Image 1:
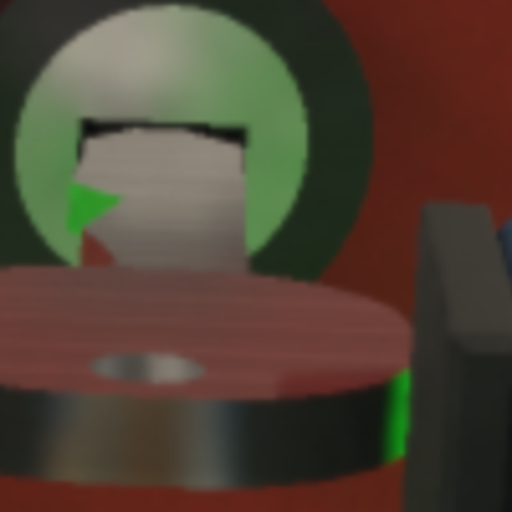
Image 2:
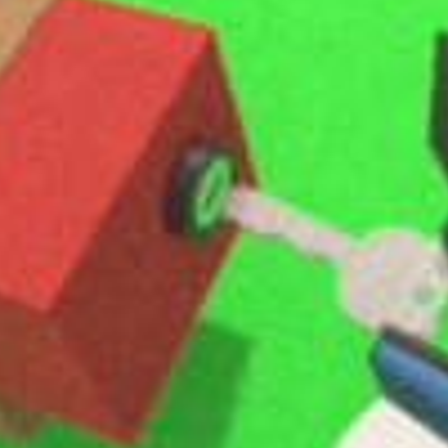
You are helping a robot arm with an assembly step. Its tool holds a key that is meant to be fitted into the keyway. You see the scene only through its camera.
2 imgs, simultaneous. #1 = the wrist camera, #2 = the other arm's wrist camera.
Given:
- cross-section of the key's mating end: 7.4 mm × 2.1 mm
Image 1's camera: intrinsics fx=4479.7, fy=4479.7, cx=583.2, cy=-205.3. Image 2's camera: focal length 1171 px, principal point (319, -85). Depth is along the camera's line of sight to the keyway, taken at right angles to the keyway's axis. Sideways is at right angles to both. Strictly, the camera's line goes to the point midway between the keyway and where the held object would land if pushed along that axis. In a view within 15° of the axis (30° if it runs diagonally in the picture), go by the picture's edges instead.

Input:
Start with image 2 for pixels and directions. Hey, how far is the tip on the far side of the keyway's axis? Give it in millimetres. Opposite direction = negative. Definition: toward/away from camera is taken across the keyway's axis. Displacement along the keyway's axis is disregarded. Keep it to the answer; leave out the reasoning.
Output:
-0.8
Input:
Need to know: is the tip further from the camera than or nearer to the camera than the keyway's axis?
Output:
Nearer
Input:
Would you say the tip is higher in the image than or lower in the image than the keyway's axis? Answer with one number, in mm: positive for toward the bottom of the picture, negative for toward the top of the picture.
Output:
0.4
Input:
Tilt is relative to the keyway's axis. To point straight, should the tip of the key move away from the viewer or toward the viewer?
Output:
toward
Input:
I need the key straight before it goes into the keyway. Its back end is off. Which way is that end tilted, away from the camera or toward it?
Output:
Toward the camera.
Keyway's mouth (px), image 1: (162, 148)
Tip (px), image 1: (158, 153)
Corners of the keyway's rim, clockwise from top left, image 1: (80, 118), (249, 125), (243, 178), (74, 171)
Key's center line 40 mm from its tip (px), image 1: (146, 377)
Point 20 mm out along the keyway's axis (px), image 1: (240, 282)
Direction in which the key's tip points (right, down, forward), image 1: [-0.08, -0.12, 0.99]
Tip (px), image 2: (223, 198)
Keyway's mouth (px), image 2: (212, 192)
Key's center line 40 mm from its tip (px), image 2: (401, 286)
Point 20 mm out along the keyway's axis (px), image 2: (306, 222)
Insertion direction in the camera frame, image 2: [-0.92, -0.20, 0.35]
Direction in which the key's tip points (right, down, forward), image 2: [-0.82, -0.27, 0.50]
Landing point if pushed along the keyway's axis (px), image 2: (210, 194)
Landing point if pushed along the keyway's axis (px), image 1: (149, 136)
